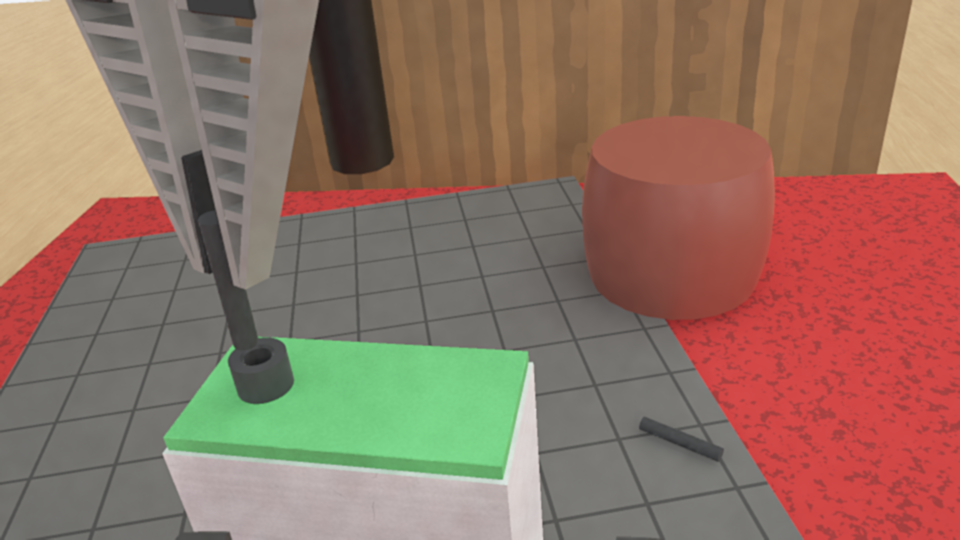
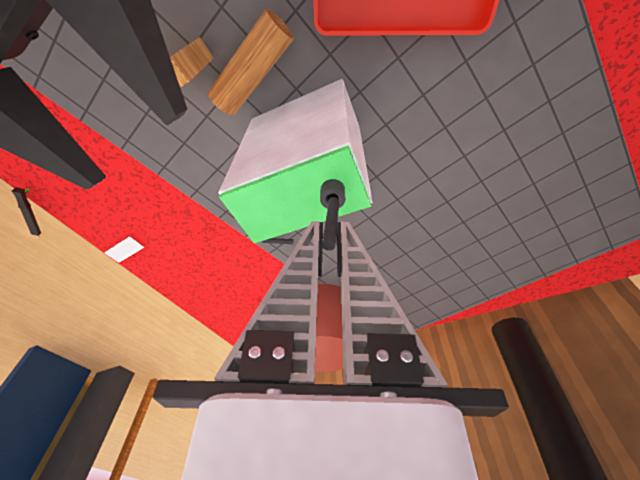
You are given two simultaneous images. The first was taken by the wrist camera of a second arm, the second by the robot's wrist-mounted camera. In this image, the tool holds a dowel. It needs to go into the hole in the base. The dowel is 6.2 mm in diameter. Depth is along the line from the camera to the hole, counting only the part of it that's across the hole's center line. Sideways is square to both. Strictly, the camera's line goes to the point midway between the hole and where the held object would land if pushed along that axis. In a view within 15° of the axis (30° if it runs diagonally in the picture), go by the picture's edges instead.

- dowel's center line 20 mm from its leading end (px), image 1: (228, 276)
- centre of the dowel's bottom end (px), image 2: (333, 202)
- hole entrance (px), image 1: (257, 354)
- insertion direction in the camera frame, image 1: [0.08, 0.85, 0.52]
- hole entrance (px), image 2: (332, 199)
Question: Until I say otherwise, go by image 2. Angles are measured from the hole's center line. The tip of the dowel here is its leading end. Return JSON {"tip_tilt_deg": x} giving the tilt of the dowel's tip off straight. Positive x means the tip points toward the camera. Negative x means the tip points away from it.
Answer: {"tip_tilt_deg": -2}
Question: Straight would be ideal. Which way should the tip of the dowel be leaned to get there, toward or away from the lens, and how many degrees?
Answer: Toward the lens, 2°
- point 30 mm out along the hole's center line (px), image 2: (333, 234)
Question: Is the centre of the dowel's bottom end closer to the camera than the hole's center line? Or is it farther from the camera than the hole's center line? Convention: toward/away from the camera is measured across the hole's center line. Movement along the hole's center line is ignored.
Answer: closer
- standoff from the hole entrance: 5.0 mm
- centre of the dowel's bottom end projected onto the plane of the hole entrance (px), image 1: (250, 358)
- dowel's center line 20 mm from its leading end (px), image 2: (331, 224)
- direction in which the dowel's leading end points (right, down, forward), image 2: [0.10, -0.65, 0.75]
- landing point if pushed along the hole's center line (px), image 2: (333, 196)
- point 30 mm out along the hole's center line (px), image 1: (227, 251)
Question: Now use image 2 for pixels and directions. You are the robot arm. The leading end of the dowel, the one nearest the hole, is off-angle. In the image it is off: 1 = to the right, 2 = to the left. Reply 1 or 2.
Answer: 1
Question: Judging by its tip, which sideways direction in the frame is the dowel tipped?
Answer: Right
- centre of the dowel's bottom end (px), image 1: (245, 342)
